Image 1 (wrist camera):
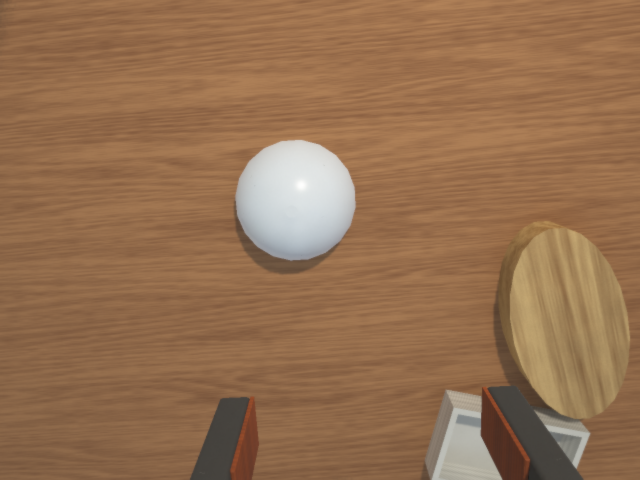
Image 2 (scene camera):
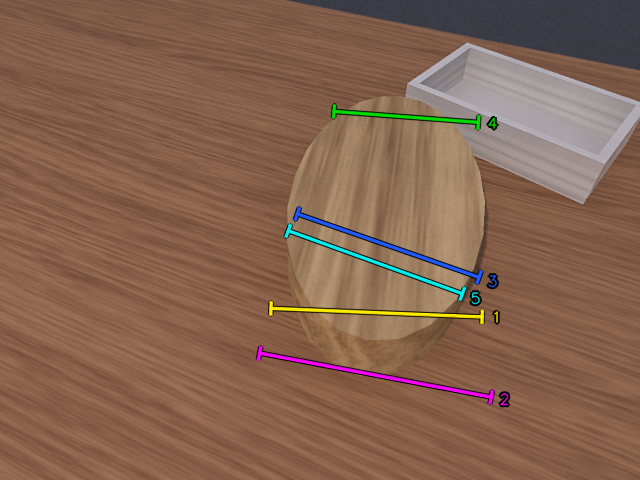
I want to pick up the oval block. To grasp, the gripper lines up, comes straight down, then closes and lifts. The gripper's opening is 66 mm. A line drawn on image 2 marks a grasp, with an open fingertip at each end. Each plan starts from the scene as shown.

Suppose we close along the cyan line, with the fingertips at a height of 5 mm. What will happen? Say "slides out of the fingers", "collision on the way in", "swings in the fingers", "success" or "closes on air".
collision on the way in

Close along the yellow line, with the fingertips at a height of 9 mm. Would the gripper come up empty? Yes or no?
No

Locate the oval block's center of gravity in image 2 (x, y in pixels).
(384, 208)
